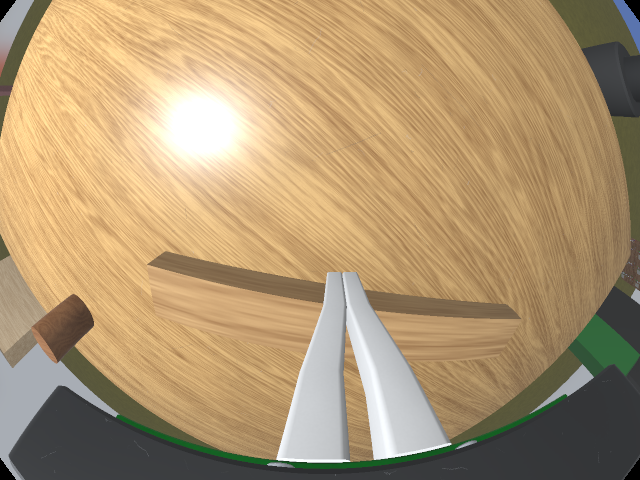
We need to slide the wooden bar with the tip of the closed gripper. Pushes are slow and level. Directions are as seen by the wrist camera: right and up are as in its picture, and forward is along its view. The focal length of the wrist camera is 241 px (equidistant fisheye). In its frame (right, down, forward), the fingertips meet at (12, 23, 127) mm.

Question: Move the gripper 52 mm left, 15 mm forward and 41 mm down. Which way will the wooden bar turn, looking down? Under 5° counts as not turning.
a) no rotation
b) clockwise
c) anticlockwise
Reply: c

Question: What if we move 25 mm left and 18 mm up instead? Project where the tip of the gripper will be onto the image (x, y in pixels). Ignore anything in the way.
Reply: (294, 248)

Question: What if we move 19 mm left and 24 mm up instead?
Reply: (306, 237)

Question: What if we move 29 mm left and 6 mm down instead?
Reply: (288, 292)
